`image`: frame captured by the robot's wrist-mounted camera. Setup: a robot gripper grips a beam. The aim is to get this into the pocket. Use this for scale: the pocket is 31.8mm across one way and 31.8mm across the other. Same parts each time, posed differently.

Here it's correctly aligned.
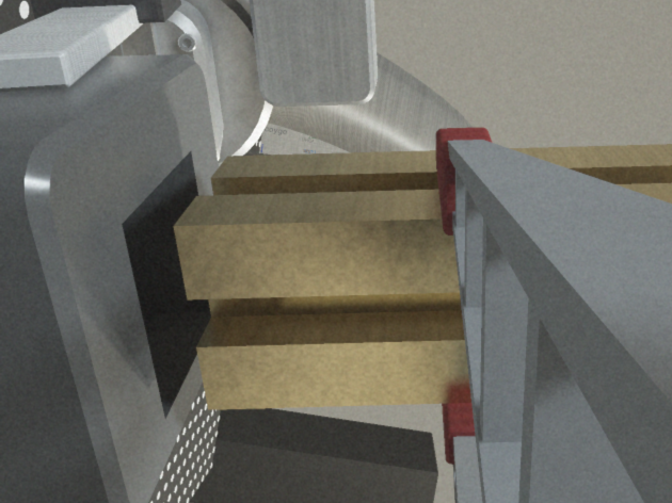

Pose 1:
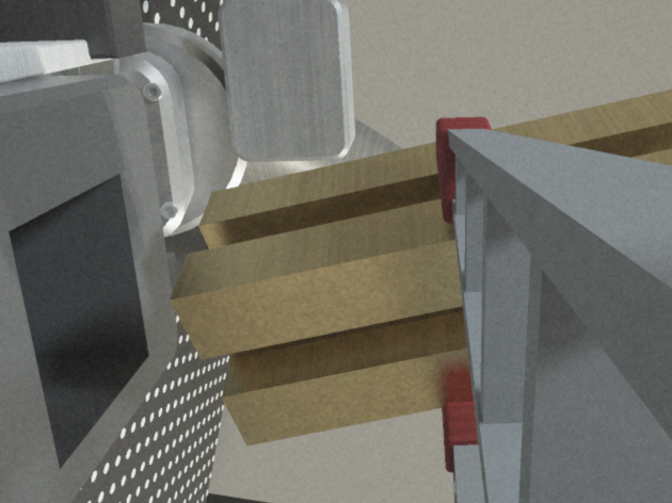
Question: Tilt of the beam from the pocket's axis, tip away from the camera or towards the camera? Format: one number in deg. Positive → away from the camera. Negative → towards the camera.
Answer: 5
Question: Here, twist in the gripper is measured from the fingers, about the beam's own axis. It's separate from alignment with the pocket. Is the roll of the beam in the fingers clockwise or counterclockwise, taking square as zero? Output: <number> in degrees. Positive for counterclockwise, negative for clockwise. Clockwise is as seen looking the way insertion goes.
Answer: 8
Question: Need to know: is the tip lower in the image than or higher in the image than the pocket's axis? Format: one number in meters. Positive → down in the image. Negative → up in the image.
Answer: 0.002
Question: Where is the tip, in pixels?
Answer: [228, 314]
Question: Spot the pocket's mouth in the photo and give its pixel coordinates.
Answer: [92, 306]
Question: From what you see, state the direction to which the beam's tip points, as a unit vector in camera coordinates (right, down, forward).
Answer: [-0.98, 0.21, 0.07]
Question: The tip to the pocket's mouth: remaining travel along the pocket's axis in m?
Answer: 0.015 m

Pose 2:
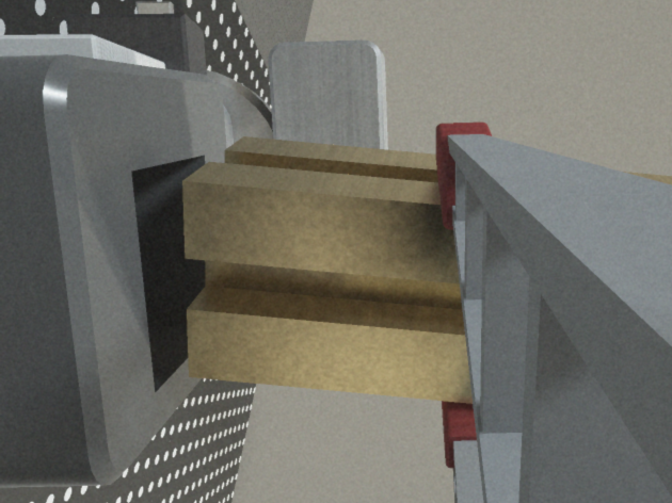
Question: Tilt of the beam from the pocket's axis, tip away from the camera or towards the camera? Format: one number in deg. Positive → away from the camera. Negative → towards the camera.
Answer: -1
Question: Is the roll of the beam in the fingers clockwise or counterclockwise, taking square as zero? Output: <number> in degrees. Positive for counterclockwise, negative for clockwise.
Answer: -5
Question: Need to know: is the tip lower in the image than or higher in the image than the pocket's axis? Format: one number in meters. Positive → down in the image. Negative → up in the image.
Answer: -0.002
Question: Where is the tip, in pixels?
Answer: [218, 247]
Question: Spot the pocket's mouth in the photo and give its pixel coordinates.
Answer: [182, 260]
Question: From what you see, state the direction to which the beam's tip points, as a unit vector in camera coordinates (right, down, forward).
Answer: [-1.00, -0.09, 0.00]
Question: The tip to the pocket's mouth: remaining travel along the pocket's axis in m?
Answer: 0.006 m

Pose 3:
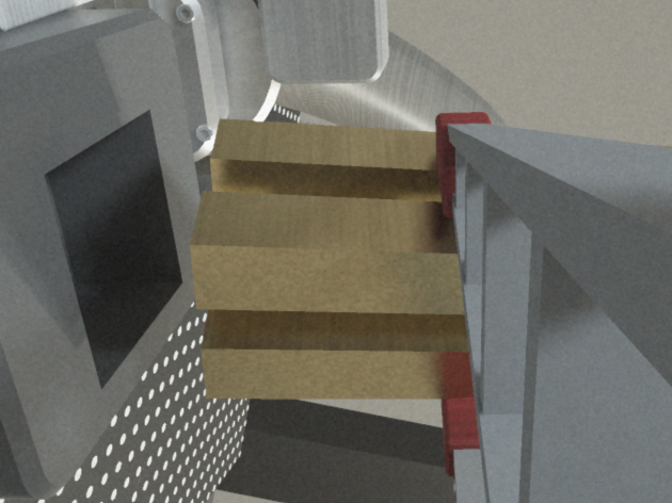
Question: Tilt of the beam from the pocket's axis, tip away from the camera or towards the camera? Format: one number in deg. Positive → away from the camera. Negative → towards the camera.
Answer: -12
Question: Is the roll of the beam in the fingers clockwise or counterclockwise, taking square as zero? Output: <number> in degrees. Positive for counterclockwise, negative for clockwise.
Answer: 16
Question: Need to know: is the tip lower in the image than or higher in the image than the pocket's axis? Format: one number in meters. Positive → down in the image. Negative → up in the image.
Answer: 0.003
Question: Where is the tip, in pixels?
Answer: [212, 256]
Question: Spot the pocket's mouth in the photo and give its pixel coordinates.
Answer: [127, 239]
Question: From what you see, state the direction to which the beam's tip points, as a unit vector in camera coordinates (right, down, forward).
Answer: [-0.99, -0.04, -0.16]
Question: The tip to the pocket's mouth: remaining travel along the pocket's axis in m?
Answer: 0.013 m
